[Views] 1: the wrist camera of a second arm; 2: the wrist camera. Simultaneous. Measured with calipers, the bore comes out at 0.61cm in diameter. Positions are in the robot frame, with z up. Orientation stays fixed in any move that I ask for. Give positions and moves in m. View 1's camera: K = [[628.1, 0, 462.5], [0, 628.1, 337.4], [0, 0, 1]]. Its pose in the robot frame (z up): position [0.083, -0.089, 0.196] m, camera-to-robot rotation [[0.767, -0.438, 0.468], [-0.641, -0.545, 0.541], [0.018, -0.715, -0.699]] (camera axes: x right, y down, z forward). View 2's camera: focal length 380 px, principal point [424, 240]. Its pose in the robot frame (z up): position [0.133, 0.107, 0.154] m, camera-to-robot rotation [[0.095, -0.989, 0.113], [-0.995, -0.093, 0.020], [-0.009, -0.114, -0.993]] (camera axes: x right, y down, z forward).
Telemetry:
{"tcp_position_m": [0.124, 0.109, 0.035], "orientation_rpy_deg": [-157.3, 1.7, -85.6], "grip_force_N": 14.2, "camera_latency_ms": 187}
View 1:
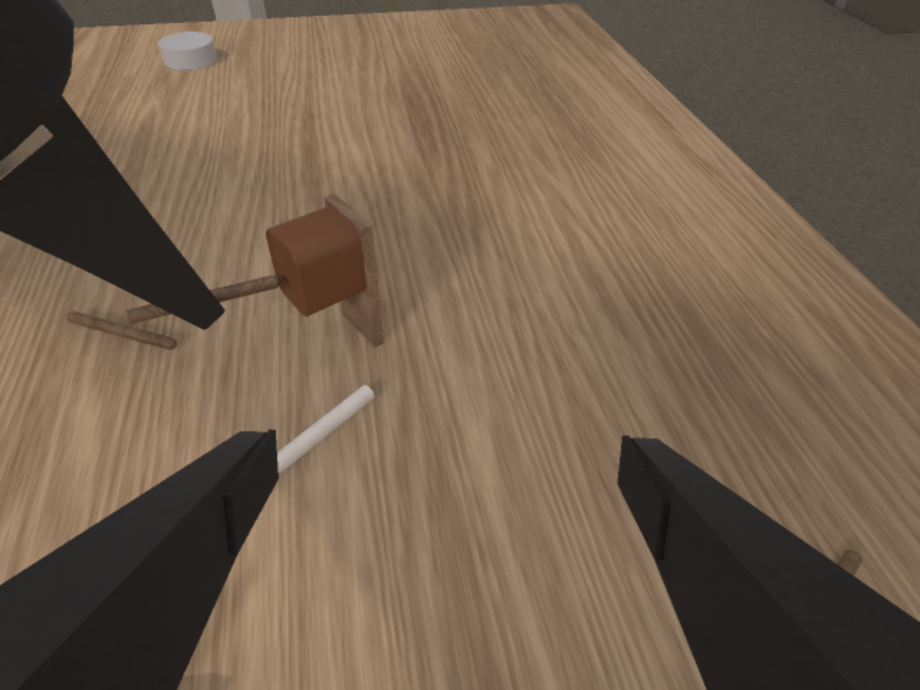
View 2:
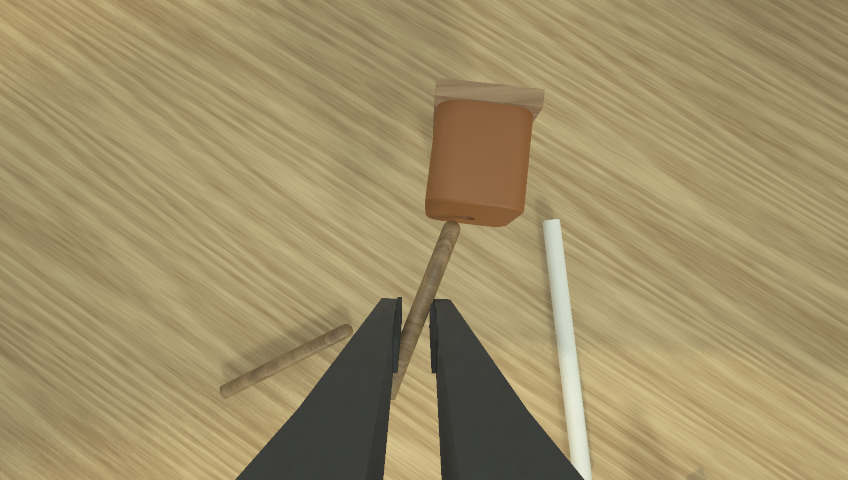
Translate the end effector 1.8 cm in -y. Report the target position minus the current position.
[0.000, -0.018, 0.000]
